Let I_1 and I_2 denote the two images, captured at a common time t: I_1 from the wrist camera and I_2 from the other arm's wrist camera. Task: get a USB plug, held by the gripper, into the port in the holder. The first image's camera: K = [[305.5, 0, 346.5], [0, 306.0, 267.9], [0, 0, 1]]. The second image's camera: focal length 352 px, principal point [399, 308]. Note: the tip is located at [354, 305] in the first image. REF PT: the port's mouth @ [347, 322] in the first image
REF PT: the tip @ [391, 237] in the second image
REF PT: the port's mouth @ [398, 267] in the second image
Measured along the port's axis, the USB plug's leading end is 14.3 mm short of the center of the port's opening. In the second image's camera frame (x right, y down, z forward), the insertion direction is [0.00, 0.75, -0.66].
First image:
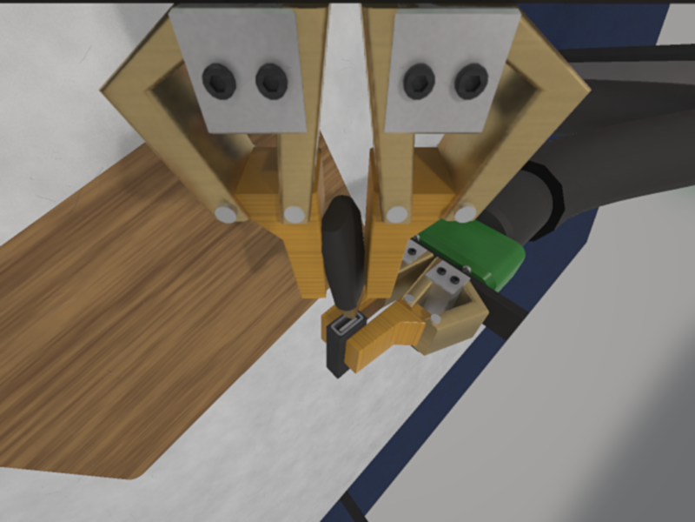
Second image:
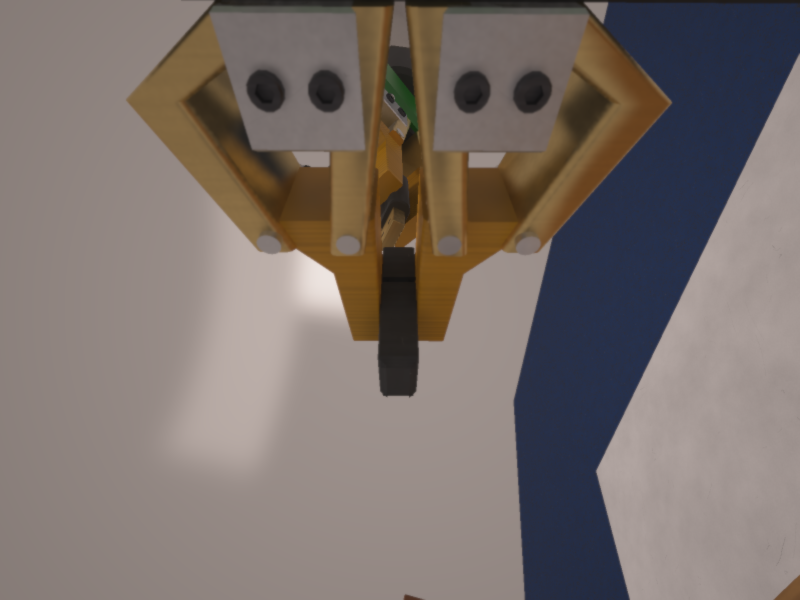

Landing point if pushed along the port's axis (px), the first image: [352, 324]
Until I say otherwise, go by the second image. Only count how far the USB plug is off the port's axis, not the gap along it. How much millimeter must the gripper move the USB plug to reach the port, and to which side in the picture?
2 mm to the right
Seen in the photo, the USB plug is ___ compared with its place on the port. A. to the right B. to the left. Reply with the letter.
B
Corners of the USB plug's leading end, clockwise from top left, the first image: [354, 291], [364, 293], [354, 319], [343, 316]
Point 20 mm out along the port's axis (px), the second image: [398, 228]
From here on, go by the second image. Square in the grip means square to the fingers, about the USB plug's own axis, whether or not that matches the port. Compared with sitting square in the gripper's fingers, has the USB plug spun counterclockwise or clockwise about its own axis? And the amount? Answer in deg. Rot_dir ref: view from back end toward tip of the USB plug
21° clockwise
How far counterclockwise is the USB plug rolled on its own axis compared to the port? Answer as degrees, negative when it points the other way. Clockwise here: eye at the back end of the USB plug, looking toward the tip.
26
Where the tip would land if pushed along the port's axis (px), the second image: [390, 266]
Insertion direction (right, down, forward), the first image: [-0.05, 0.69, 0.73]
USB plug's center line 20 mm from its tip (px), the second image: [392, 215]
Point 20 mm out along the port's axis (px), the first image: [349, 293]
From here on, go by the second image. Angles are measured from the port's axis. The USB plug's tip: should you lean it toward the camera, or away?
away
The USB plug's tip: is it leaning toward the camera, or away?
toward
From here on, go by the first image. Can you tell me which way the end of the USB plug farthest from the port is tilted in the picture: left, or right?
Left
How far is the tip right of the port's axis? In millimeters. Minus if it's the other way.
2
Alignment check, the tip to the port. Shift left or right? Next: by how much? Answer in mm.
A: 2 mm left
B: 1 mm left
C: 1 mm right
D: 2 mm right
A
